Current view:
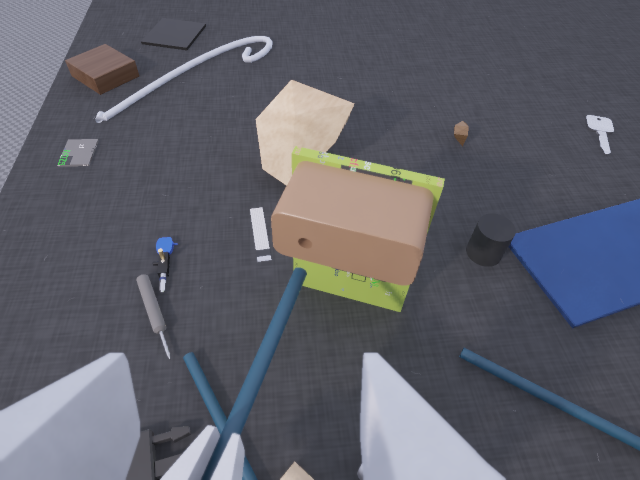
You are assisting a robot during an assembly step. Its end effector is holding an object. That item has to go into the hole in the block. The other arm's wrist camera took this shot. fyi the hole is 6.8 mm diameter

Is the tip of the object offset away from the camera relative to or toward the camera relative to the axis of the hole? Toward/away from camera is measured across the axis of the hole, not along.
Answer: away
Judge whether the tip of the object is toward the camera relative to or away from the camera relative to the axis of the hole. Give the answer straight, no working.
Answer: away
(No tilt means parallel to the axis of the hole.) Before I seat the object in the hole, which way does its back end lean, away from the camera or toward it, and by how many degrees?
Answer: Toward the camera, by 5 degrees.
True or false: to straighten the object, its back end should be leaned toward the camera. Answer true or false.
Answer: false
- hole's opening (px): x=305, y=243
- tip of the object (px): x=300, y=272
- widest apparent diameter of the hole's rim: 15 px
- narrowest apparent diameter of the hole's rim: 9 px
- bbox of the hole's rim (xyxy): [298, 238, 312, 248]
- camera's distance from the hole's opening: 20.0 cm
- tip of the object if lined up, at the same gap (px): x=300, y=254
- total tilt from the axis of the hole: 5°
